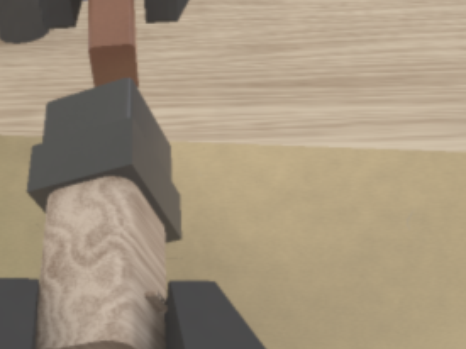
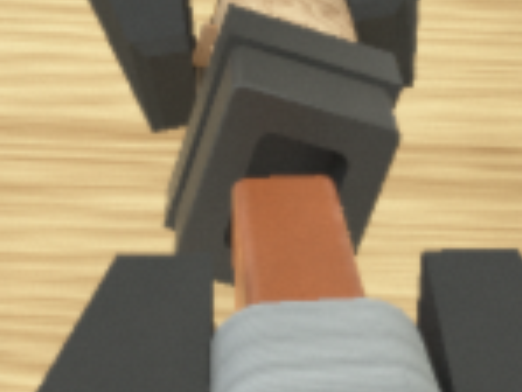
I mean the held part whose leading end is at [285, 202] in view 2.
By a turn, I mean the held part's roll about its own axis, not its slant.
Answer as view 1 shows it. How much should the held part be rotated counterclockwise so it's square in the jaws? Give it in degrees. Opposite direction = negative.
-28
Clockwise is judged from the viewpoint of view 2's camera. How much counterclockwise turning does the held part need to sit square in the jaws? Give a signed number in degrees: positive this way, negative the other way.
28
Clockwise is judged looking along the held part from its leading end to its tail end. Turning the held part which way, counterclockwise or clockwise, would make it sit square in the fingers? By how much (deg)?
28 deg counterclockwise
